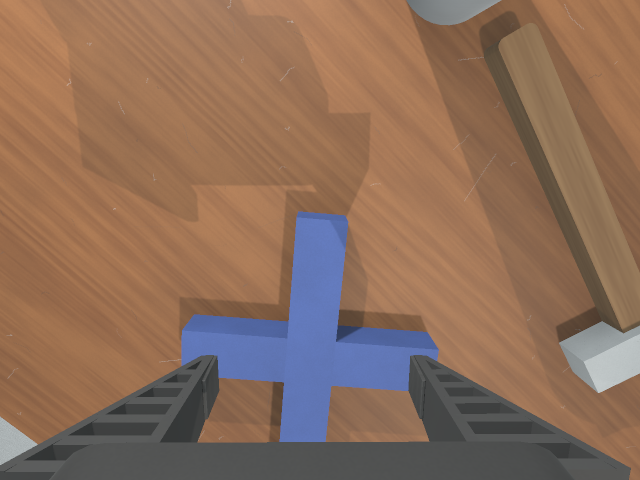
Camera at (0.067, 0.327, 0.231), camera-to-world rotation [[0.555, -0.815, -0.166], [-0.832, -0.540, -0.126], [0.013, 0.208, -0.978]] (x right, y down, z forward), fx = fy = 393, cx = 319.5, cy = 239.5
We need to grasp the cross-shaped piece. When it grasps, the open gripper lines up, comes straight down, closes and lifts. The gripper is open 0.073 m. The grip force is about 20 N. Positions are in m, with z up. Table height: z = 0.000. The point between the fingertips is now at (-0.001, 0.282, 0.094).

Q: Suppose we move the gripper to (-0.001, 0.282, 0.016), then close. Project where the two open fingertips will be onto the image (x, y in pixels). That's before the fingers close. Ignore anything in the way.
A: (250, 300) and (376, 300)

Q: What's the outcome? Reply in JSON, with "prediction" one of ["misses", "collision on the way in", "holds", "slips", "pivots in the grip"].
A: {"prediction": "holds"}

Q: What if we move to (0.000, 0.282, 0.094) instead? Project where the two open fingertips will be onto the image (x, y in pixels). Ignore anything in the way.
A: (220, 370) and (410, 370)

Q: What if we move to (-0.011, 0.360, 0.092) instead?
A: (22, 284) and (222, 285)

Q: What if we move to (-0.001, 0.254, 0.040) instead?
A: (289, 344) and (427, 344)

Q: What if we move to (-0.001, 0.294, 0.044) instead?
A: (221, 306) and (366, 306)

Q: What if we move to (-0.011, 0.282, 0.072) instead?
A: (219, 362) and (384, 361)

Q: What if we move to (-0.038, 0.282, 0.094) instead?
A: (170, 444) and (353, 443)

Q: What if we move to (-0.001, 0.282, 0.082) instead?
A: (226, 356) and (402, 356)

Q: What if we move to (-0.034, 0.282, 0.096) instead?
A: (173, 440) and (360, 440)
